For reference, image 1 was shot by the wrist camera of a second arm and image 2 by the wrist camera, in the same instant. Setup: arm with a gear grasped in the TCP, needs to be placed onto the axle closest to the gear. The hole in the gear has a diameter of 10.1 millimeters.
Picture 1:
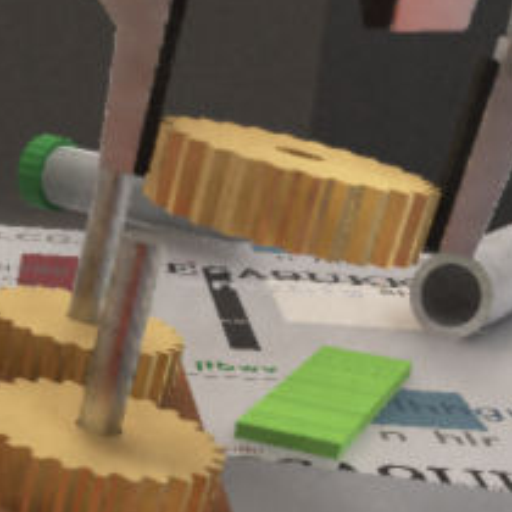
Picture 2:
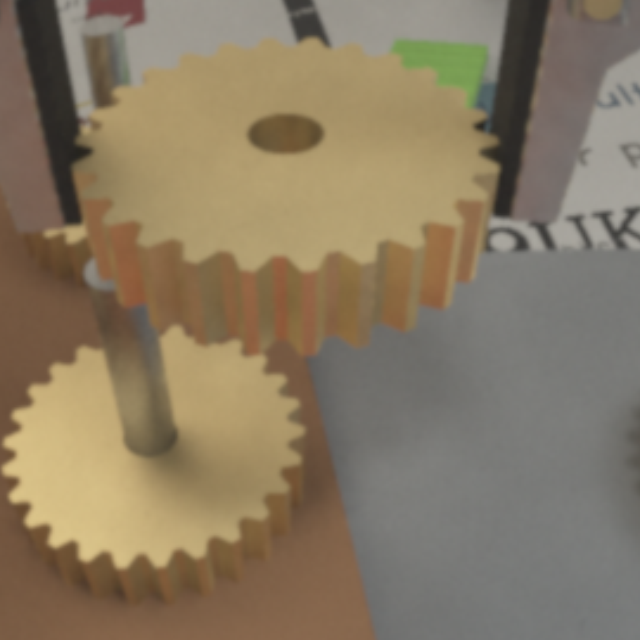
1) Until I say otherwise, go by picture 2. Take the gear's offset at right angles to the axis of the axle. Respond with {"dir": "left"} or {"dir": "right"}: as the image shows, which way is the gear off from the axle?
{"dir": "right"}

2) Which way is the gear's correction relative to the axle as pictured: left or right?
Left

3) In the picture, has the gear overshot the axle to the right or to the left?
It has overshot to the right.
